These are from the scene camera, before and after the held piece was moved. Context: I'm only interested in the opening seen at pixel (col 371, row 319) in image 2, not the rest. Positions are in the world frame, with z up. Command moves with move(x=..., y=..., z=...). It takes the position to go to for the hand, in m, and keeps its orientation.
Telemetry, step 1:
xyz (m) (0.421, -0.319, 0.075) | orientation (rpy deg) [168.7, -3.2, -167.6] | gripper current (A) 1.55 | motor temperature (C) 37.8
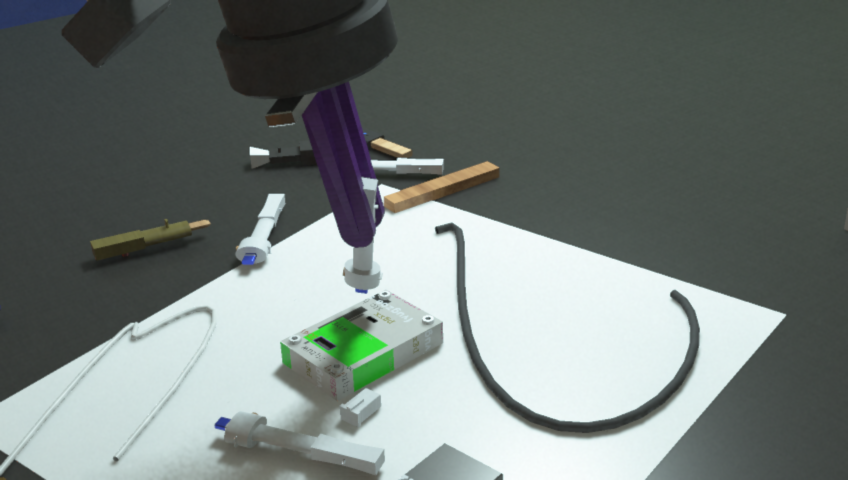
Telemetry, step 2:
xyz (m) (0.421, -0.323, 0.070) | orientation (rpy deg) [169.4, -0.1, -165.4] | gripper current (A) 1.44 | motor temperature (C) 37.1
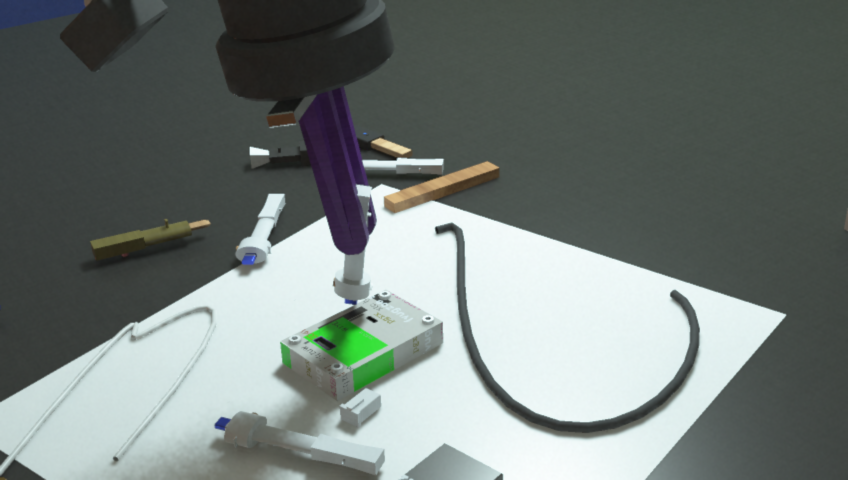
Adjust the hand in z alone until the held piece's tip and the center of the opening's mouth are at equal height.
move(x=0.421, y=-0.323, z=0.068)
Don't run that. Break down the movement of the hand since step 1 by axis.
(0.000, -0.004, -0.005)
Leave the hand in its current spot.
move(x=0.421, y=-0.323, z=0.070)
